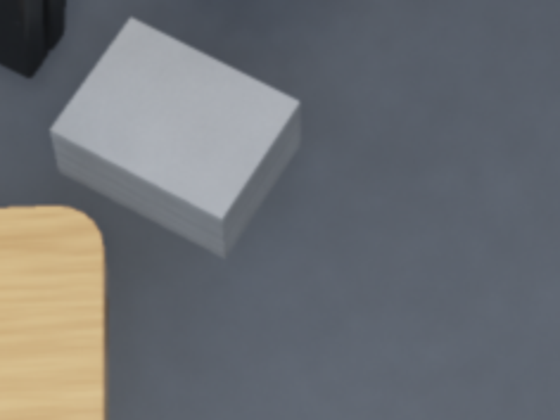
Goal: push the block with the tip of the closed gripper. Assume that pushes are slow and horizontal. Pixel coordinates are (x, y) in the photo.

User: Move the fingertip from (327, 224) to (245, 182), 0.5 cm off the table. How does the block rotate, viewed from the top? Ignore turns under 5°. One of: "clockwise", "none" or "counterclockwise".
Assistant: none
